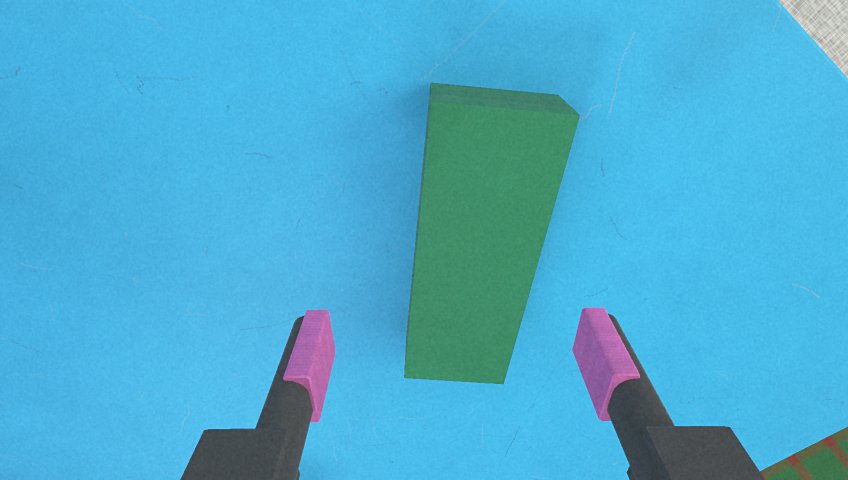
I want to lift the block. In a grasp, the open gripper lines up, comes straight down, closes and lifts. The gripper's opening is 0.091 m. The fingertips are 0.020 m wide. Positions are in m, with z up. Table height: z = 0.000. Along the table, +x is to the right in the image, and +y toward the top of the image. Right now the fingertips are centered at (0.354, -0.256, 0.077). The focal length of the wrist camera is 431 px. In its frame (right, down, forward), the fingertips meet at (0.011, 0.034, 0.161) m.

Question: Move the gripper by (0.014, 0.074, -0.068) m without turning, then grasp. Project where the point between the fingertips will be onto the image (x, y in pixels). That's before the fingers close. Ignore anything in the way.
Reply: (486, 83)

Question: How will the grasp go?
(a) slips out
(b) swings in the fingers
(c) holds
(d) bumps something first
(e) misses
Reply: c

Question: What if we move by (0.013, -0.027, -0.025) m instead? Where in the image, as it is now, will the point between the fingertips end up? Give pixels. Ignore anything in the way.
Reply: (478, 336)

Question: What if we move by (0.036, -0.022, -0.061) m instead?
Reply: (515, 279)

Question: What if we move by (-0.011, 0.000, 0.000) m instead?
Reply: (425, 330)

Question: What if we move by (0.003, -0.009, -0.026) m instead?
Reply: (456, 304)
